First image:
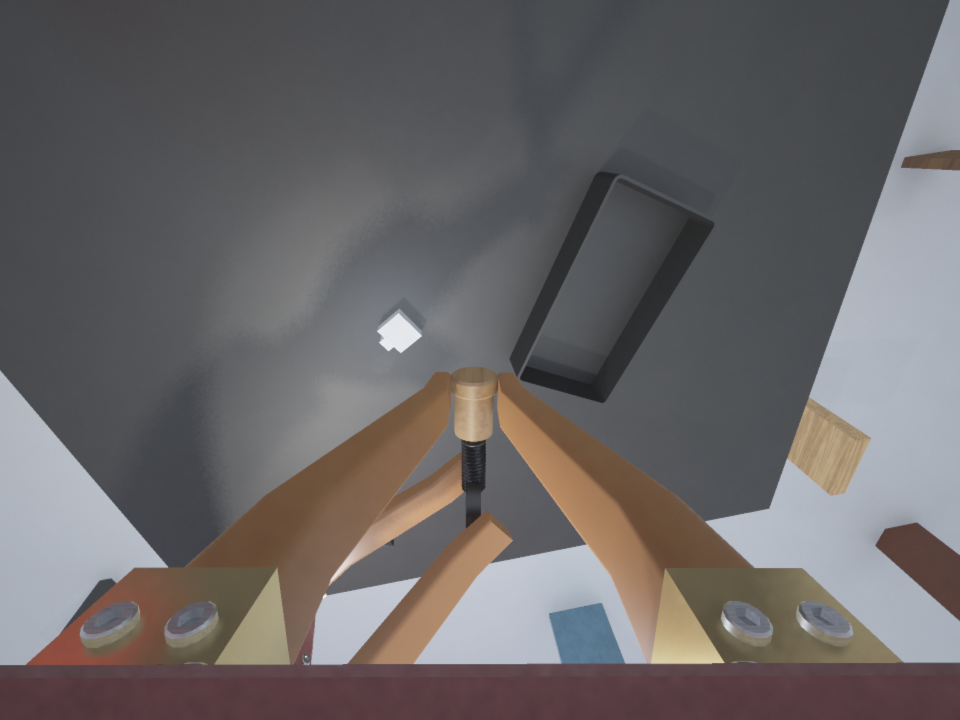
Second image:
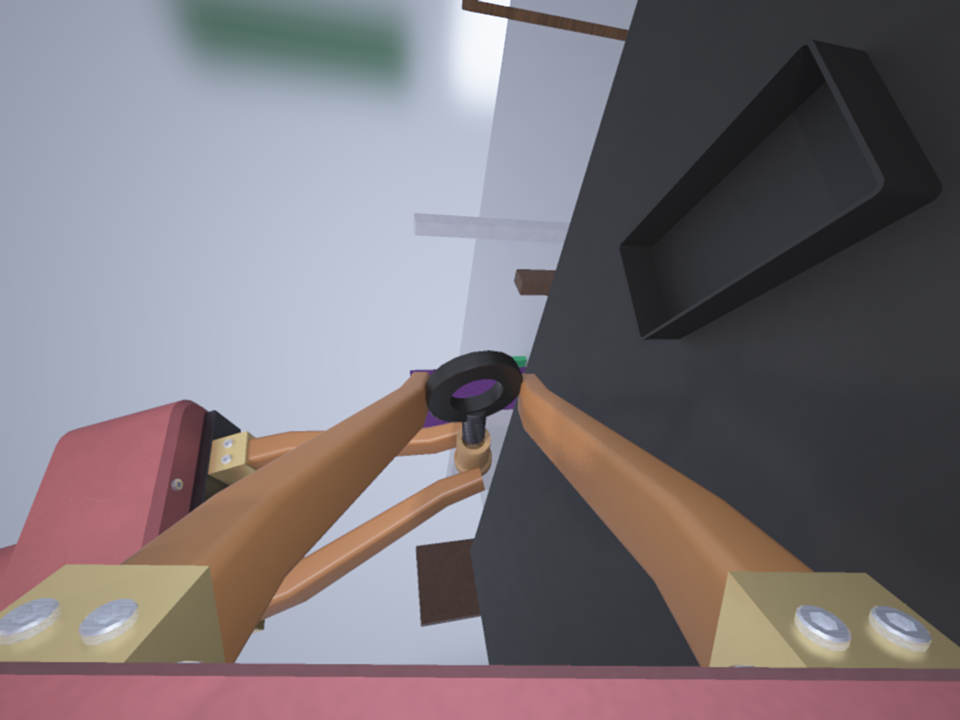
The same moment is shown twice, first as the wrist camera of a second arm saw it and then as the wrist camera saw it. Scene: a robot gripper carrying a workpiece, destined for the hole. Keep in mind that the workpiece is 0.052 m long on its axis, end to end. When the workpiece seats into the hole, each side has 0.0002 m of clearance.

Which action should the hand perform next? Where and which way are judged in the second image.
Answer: It's lined up and straight, so push it straight in.
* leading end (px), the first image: (473, 439)
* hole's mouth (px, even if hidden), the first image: (473, 431)
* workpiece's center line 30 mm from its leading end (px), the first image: (473, 501)
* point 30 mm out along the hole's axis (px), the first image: (473, 494)
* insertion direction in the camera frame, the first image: [0.01, -0.94, -0.34]
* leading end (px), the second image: (473, 434)
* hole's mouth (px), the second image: (473, 438)
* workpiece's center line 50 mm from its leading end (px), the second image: (474, 363)
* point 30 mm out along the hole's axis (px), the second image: (474, 402)
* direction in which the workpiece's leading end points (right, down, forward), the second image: [-0.02, 0.61, 0.79]
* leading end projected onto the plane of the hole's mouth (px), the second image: (473, 438)
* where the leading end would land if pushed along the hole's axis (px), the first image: (473, 431)
